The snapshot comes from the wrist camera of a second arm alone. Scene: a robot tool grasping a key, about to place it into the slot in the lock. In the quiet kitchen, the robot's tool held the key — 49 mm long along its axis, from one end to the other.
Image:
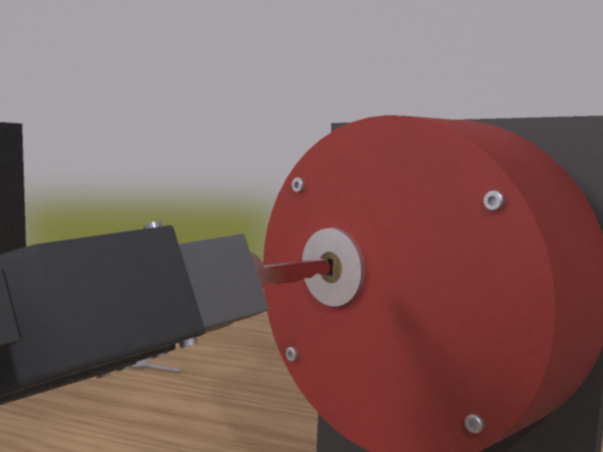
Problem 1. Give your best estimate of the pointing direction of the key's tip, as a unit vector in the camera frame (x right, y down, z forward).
[0.79, -0.08, 0.61]

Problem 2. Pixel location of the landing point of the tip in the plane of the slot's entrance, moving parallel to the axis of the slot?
(363, 262)

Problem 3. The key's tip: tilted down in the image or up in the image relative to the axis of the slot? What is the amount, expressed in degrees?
0°

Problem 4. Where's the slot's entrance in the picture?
(330, 267)

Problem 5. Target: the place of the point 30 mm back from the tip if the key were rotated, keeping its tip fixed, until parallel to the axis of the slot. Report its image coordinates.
(264, 277)

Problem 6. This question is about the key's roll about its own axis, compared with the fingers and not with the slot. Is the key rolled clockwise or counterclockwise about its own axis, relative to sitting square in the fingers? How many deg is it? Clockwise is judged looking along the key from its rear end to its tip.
clockwise, 26°

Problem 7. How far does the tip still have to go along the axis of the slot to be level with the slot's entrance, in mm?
19.4 mm

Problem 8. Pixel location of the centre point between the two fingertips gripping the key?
(229, 283)

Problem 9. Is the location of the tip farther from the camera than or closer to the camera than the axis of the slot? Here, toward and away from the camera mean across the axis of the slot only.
closer

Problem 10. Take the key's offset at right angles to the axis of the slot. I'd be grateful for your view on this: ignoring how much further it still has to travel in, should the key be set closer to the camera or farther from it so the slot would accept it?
farther

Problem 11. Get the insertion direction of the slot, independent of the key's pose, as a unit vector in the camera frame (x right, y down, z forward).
[0.79, -0.08, 0.61]

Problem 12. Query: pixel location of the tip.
(327, 267)

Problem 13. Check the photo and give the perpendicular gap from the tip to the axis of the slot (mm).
16.7 mm
